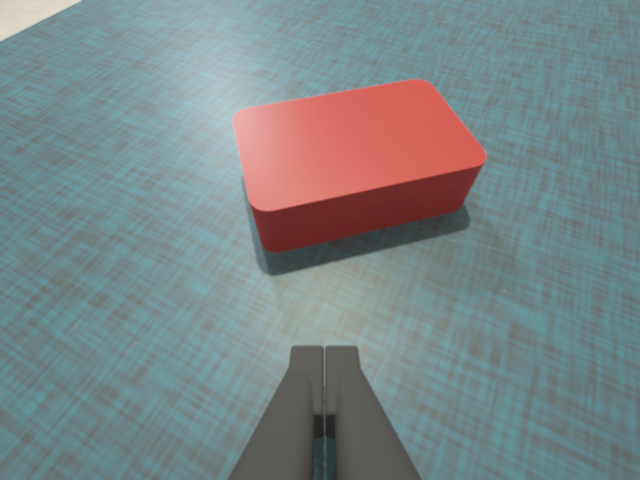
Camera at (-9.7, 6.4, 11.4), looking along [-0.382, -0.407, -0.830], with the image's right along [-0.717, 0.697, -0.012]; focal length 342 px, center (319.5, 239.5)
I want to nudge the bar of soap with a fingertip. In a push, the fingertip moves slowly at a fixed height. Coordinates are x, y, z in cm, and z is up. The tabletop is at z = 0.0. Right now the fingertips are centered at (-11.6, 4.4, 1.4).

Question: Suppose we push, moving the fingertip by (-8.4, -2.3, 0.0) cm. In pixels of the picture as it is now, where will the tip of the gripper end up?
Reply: (432, 167)

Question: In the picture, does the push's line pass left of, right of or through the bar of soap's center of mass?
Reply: Right of it

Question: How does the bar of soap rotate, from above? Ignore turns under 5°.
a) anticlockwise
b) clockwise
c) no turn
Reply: a
